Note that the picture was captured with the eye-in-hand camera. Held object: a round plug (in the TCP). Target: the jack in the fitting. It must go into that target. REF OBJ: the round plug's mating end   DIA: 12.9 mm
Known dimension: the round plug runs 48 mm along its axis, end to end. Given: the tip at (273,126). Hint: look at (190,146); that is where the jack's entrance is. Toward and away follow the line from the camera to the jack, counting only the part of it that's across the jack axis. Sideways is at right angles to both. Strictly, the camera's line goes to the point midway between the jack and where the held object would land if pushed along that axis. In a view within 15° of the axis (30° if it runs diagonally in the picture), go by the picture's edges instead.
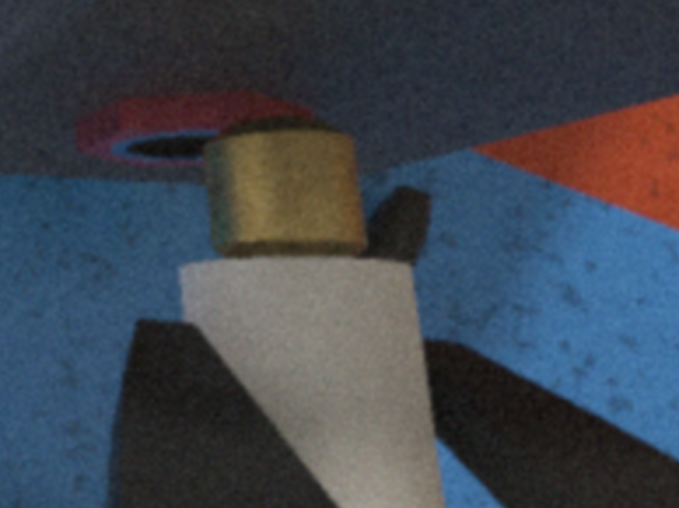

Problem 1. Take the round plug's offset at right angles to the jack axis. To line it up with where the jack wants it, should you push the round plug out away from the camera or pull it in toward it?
Push out

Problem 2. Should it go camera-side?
No.

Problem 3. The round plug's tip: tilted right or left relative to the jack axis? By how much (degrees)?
0 degrees

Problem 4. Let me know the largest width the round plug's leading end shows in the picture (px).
104

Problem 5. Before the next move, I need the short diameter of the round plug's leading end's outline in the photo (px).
19

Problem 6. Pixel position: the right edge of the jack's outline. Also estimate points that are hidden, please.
(258,143)

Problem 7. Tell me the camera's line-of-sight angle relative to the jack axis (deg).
78

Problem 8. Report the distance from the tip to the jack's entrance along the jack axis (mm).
1.1

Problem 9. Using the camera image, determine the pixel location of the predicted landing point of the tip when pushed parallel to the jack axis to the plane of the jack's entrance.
(272,116)
